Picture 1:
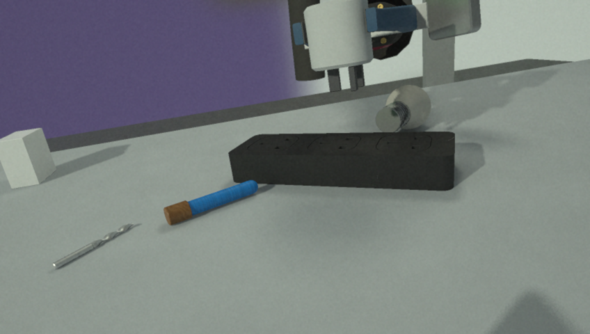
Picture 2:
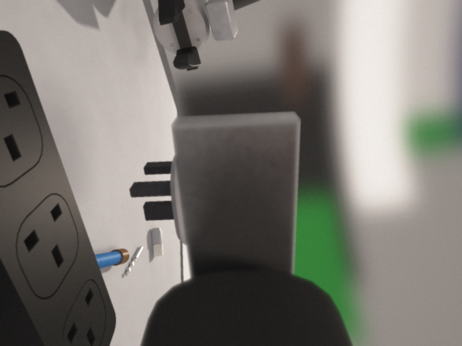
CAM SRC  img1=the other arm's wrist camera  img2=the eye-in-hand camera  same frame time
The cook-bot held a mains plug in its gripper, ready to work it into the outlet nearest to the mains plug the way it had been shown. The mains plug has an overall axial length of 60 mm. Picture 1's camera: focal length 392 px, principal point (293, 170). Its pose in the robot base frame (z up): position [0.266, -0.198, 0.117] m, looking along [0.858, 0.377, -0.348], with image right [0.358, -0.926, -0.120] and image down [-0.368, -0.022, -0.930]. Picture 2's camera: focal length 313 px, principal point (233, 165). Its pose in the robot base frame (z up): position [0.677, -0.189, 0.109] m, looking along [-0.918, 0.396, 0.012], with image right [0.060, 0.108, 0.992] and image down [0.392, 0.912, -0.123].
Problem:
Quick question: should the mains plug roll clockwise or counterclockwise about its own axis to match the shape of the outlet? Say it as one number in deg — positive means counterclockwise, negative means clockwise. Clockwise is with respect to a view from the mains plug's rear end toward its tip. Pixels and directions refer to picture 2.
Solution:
0

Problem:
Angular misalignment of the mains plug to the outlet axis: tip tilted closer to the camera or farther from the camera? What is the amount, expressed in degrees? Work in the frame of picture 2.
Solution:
1 deg farther

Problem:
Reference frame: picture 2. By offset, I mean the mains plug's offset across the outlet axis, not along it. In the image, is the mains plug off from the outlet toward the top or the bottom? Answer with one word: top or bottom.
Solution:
top

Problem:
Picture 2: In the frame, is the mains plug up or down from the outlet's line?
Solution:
It's up from the line in the frame.

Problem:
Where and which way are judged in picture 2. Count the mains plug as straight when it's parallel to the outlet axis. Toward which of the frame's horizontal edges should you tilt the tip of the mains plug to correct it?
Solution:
Toward the bottom edge

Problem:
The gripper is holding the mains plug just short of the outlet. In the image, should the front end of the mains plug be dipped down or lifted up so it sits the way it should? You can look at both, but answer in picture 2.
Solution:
down
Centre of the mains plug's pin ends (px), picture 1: (345, 90)
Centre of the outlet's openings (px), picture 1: (334, 142)
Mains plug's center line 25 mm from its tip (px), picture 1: (341, 55)
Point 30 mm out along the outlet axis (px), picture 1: (331, 105)
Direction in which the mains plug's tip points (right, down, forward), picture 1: [0.16, 0.95, 0.27]
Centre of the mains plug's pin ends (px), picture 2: (142, 197)
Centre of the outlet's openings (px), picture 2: (52, 243)
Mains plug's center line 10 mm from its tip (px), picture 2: (164, 196)
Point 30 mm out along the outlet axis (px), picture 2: (118, 234)
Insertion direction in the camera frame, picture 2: [-0.99, 0.12, -0.01]
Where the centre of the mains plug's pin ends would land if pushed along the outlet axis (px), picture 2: (49, 208)
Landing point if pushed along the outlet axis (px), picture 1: (349, 145)

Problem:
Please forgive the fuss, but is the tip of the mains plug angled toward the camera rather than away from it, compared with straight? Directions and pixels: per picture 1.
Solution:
Yes

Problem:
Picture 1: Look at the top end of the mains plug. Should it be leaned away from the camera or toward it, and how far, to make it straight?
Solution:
Toward the camera, 4 degrees
